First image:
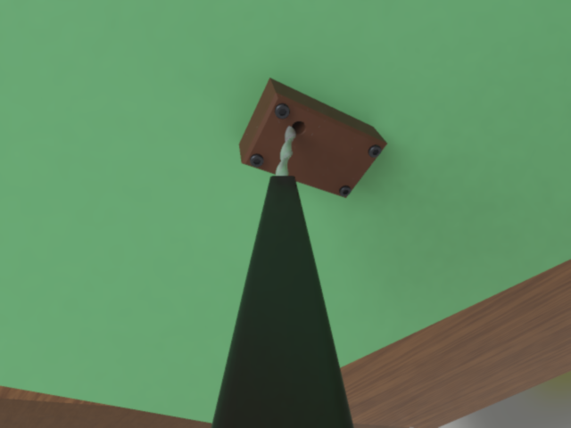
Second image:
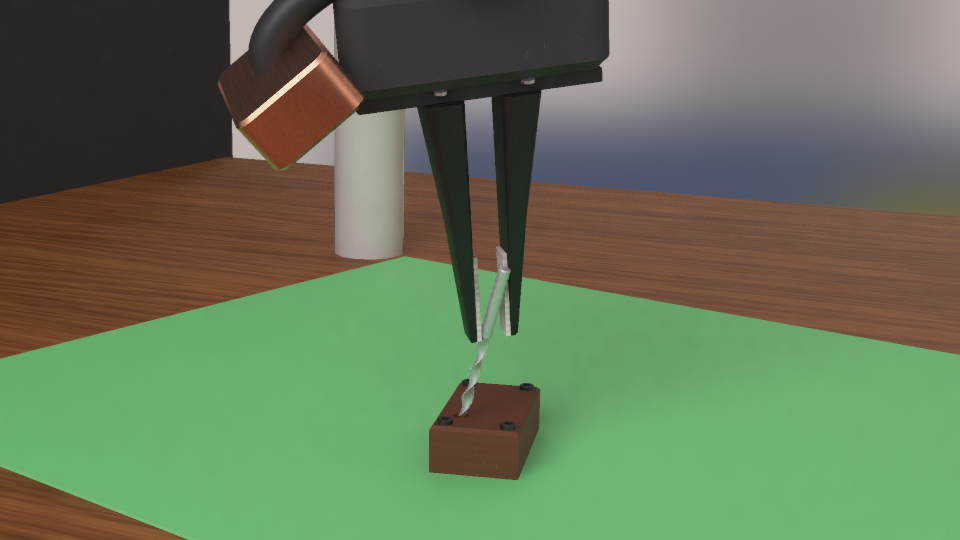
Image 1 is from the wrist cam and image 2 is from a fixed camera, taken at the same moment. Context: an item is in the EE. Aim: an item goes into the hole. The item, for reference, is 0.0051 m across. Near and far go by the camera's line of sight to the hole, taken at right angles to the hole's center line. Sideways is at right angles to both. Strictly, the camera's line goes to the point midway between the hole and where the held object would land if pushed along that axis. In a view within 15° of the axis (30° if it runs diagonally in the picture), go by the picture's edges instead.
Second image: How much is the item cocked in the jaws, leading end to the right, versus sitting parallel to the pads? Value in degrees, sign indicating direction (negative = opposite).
-15
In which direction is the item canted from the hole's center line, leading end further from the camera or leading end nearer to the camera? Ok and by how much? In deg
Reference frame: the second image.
further, 15°
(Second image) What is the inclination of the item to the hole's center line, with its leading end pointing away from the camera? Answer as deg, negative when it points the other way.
15
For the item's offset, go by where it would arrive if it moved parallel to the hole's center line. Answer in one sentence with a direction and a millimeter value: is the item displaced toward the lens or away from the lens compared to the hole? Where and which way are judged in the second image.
It is displaced 3.4 mm toward the lens.
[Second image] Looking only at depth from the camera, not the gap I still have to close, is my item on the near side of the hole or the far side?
It's on the near side.
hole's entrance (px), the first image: (298, 128)
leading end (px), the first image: (291, 130)
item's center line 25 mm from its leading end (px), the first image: (283, 166)
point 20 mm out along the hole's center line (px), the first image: (308, 150)
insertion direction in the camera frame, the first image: [-0.17, -0.65, 0.74]
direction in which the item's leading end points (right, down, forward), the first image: [0.15, -0.74, 0.65]
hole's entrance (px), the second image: (460, 415)
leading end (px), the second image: (462, 413)
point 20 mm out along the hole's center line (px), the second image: (461, 370)
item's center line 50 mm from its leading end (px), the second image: (491, 314)
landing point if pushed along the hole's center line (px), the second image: (462, 417)
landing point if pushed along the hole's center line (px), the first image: (291, 128)
